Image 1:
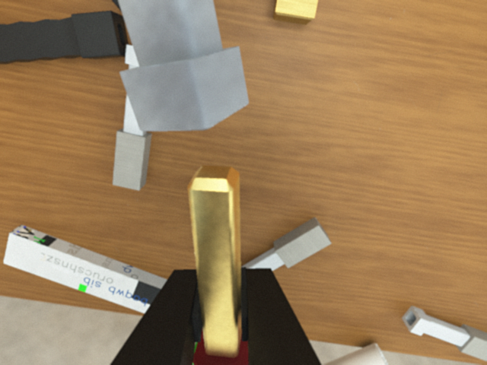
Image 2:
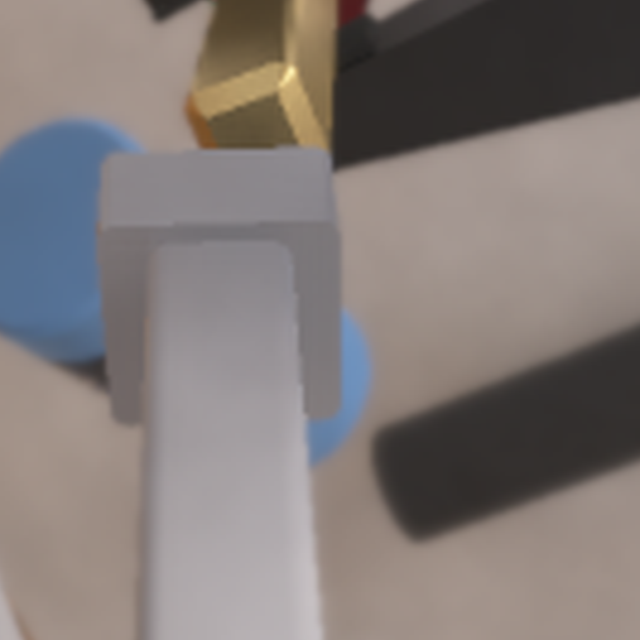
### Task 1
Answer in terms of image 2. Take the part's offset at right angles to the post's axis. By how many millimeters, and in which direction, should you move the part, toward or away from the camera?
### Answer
5 mm toward the camera

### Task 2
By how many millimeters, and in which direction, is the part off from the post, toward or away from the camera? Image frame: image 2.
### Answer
5 mm away from the camera

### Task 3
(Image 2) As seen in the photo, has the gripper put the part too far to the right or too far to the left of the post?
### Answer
It has put it too far to the left.

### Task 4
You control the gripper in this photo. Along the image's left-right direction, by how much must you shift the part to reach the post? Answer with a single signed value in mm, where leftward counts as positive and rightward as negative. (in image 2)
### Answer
-1 mm

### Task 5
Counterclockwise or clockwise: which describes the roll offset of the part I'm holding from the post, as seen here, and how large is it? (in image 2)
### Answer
Clockwise, 21°.

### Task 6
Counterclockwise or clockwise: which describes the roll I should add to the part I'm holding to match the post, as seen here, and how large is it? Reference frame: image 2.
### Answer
Counterclockwise, 21°.

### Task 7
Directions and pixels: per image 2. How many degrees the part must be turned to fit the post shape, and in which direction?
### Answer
21° counterclockwise

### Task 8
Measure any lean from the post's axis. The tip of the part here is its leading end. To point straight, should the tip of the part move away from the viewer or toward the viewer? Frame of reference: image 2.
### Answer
away

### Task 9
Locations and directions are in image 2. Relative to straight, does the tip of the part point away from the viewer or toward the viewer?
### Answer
toward

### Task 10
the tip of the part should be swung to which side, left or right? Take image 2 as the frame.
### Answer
right

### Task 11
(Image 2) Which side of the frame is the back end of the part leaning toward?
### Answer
Right

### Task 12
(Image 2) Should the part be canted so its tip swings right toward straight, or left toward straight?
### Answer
Right
